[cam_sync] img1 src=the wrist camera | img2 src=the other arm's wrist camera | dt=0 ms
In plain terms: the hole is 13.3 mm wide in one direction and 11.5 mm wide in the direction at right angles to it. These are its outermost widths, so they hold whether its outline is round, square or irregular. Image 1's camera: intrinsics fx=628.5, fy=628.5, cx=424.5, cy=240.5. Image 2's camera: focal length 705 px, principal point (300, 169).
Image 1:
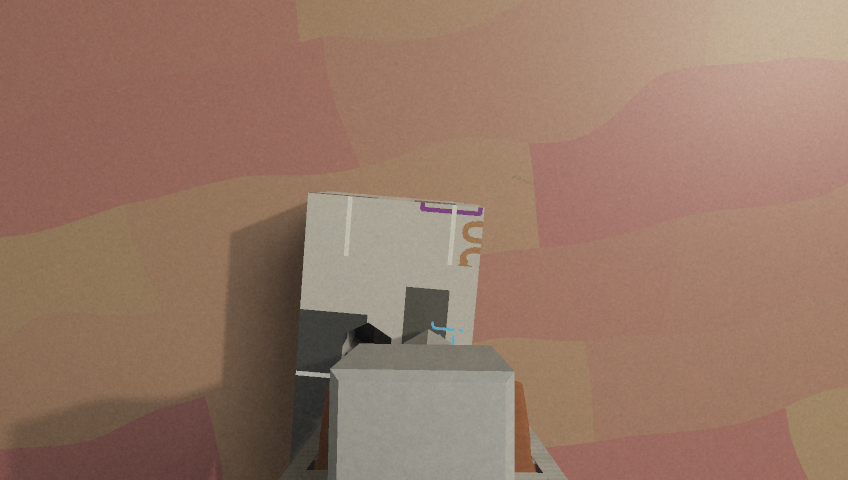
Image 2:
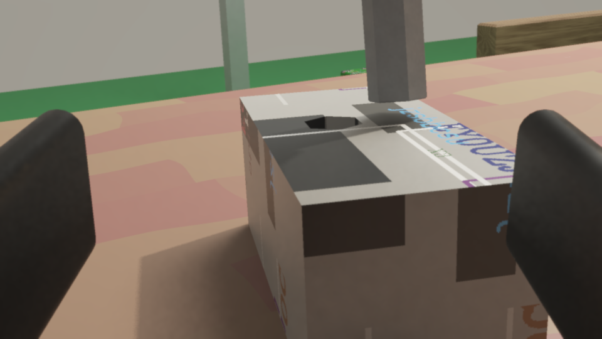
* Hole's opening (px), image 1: (366, 349)
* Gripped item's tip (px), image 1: (428, 356)
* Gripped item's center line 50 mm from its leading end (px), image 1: (425, 396)
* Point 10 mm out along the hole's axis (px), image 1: (361, 361)
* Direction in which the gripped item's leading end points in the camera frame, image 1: [0.01, 0.06, 1.00]
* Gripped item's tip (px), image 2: (397, 100)
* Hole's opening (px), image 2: (333, 122)
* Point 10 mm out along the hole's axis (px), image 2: (331, 76)
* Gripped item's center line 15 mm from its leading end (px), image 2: (393, 30)
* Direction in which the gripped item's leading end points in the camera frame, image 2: [0.08, 0.98, 0.16]
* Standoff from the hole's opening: 0.36 cm
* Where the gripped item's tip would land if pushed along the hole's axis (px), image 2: (397, 116)
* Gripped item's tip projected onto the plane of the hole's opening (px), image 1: (428, 352)
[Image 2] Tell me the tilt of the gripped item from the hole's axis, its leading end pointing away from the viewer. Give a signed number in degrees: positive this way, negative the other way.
-8
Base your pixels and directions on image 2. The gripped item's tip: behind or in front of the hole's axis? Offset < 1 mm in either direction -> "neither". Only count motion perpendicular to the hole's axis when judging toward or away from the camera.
Behind
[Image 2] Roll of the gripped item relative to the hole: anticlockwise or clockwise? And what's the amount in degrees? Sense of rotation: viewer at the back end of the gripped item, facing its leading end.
Anticlockwise, 4°
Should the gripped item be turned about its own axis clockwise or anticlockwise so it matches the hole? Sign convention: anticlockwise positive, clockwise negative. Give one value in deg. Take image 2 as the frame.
-4
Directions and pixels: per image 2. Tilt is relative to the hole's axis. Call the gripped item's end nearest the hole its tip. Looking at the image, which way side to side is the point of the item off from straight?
Right
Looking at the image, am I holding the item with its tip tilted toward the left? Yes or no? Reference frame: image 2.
No
